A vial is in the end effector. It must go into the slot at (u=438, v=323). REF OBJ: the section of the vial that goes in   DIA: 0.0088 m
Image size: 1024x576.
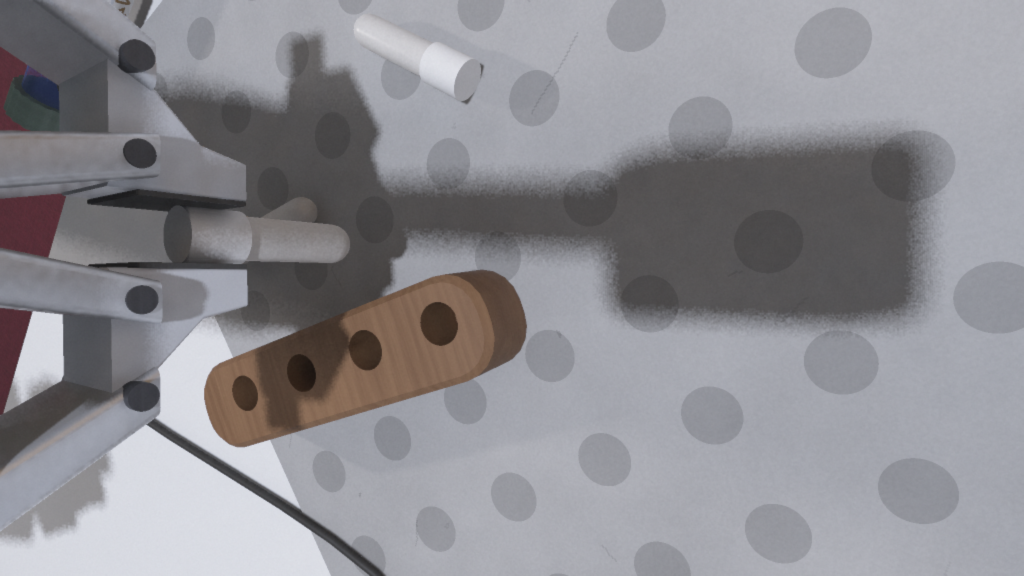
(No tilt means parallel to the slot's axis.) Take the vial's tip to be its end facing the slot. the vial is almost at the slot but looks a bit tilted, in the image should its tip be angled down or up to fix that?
its tip should be angled up.
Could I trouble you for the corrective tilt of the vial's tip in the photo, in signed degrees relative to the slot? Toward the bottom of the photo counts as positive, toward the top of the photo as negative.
-5°
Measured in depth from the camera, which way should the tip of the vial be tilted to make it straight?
Away from the camera
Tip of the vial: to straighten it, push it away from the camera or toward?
Away
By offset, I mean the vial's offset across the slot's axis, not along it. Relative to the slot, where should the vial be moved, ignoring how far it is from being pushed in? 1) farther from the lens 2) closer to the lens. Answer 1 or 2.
2
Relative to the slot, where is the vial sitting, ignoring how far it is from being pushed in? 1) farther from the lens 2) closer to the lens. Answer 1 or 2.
1
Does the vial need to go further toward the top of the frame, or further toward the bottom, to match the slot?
Further toward the bottom
